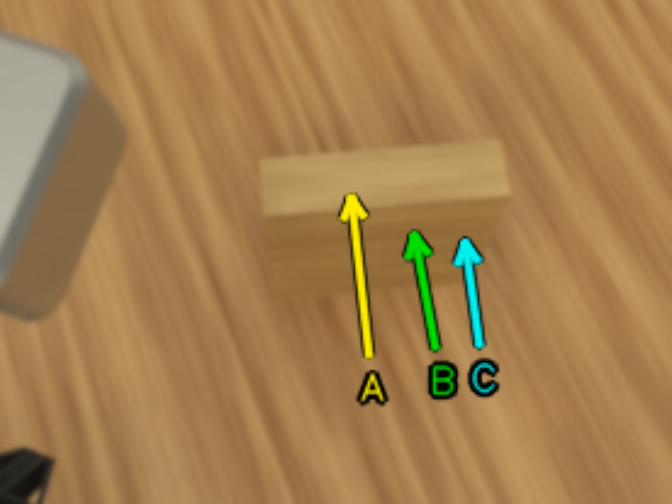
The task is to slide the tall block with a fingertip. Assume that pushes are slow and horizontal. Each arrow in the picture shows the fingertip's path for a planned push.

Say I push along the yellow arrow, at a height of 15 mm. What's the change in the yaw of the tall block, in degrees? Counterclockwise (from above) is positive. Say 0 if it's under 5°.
-46

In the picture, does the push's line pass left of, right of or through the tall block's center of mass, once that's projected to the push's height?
Left of it

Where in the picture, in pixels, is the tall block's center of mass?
[375, 228]

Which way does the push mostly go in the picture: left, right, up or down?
up

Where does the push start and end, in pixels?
From [369, 355] to [351, 197]
